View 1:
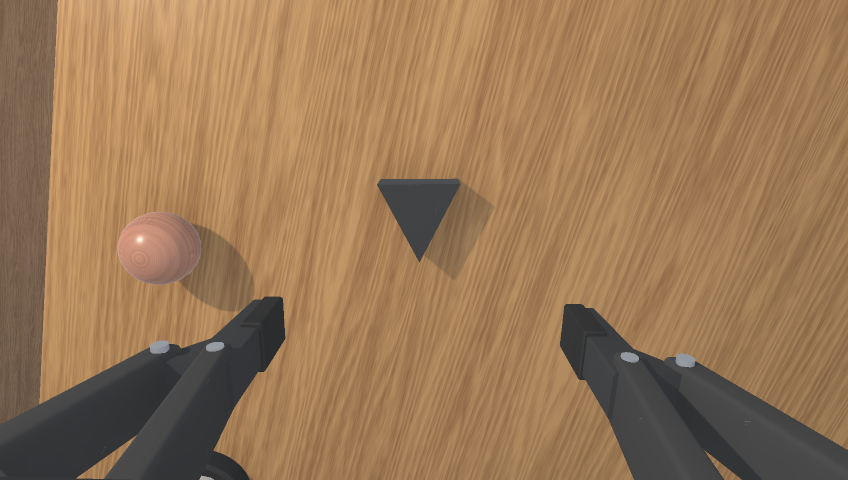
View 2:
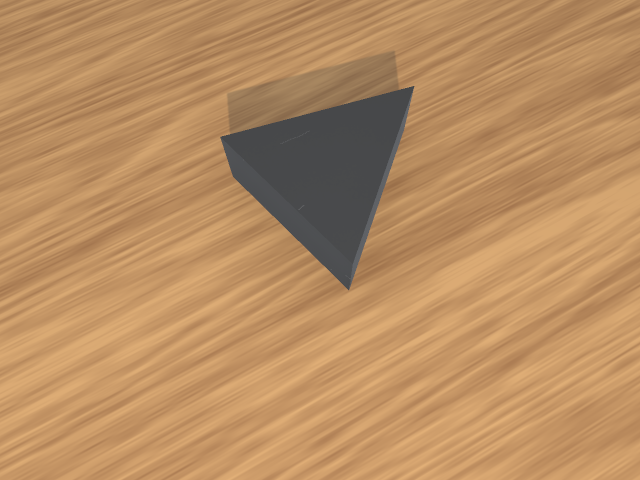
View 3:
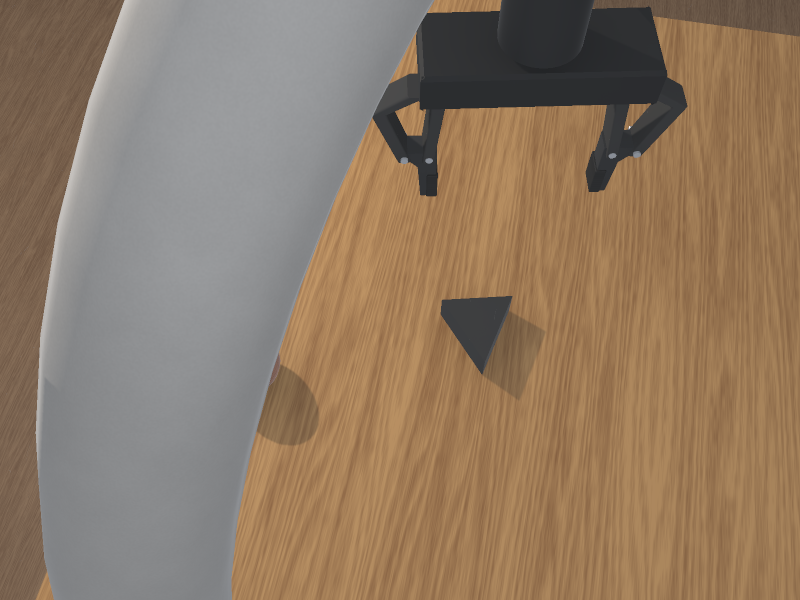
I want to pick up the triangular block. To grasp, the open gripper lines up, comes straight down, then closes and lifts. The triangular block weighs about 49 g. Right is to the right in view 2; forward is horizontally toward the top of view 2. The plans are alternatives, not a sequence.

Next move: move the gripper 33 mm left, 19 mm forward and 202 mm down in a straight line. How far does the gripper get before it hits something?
About 197 mm

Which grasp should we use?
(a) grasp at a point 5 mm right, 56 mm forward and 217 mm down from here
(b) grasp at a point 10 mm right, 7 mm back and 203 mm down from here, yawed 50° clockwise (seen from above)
(b)
